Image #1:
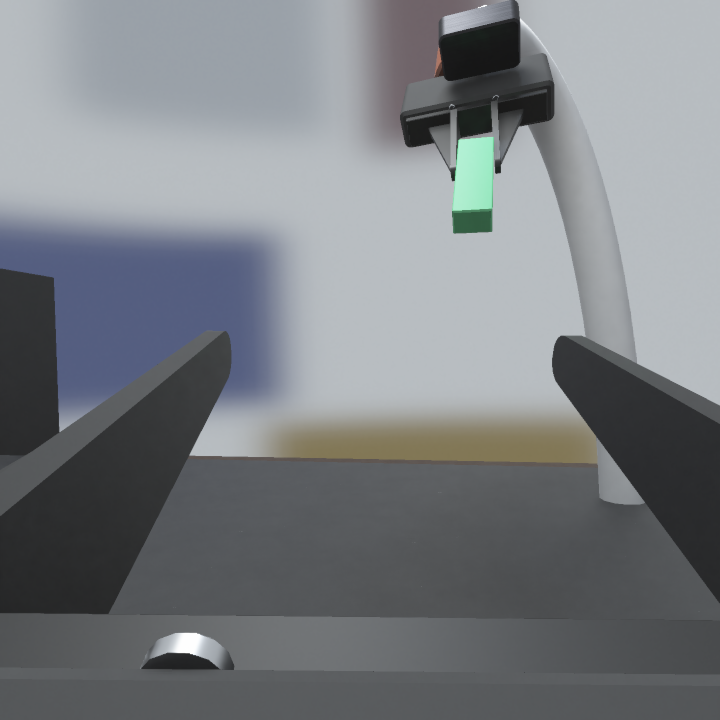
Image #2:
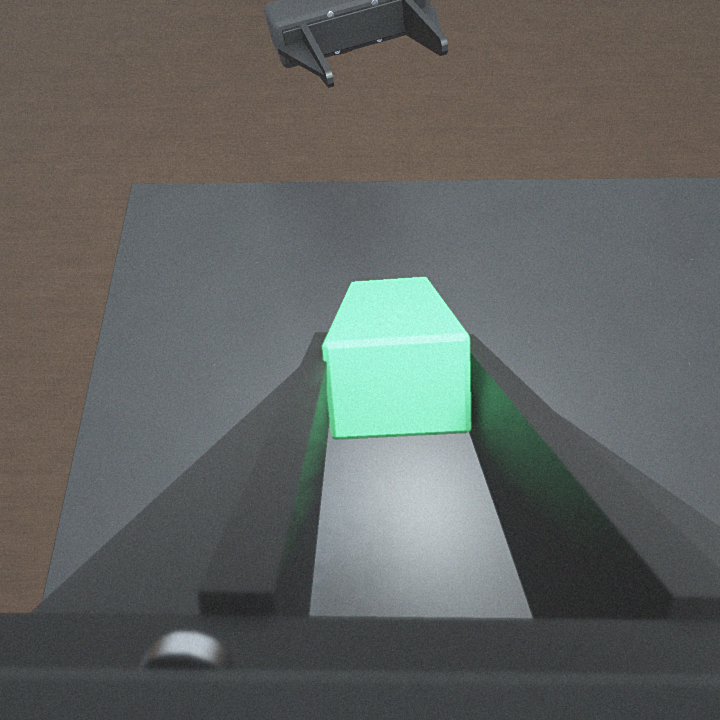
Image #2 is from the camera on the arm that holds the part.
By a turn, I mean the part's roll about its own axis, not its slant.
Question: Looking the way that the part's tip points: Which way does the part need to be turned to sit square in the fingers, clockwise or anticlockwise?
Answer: clockwise
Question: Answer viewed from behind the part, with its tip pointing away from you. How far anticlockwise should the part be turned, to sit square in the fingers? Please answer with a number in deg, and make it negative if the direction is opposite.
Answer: -5.0
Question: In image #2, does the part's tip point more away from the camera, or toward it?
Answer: away
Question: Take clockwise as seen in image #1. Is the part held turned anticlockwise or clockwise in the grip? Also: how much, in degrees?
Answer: clockwise, 5.0 degrees
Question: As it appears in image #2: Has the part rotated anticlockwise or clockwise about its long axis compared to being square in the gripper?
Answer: anticlockwise
